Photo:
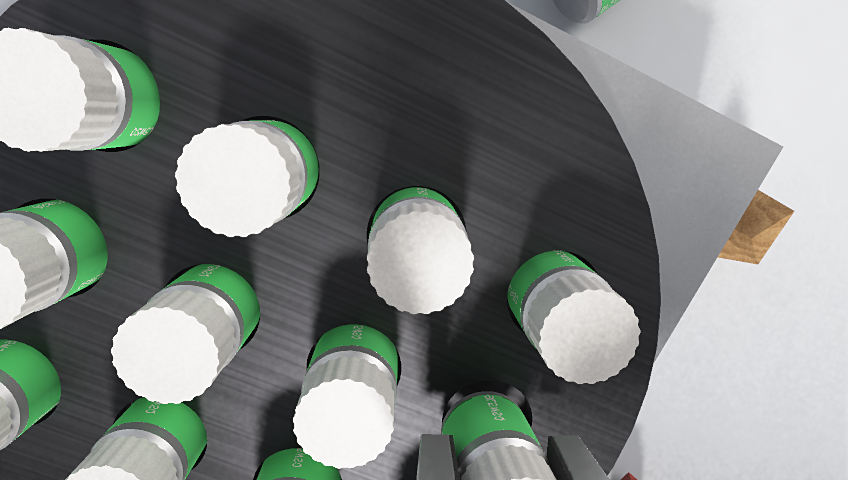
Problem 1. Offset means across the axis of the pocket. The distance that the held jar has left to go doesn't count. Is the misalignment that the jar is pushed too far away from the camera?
No
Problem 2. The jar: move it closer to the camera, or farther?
Farther
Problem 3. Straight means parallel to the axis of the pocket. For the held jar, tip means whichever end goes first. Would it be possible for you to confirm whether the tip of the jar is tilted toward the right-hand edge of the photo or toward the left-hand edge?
It is tilted toward the left-hand edge.
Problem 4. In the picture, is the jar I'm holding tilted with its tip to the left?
Yes
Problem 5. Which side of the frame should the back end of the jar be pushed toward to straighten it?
Left
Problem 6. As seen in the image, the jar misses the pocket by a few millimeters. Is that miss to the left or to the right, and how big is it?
To the left, 2.0 mm
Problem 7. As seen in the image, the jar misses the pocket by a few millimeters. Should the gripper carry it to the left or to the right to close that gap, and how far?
To the right, 2.0 mm
